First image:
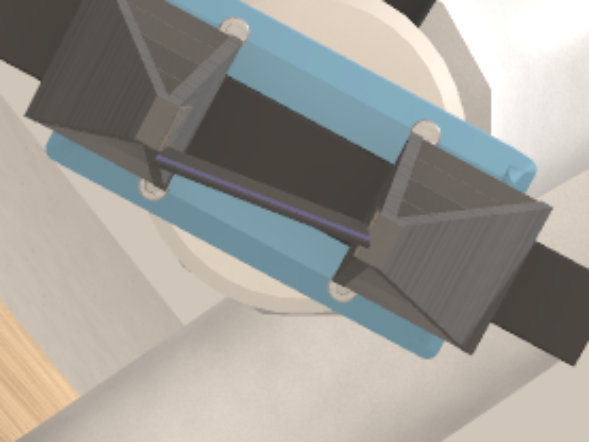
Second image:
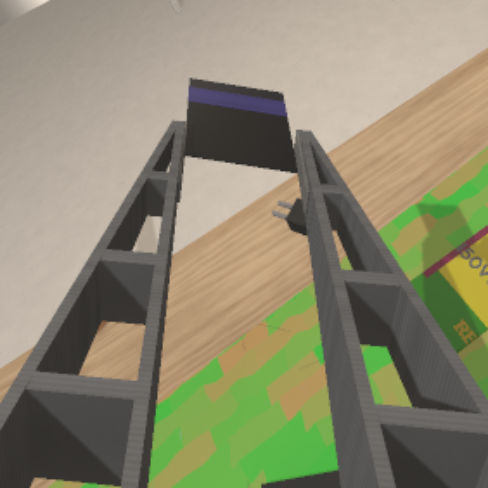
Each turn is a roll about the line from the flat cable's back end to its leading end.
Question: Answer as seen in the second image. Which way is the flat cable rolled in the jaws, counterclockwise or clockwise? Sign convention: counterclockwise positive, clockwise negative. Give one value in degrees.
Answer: -7

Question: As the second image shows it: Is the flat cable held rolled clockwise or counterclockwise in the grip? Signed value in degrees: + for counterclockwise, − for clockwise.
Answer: -7
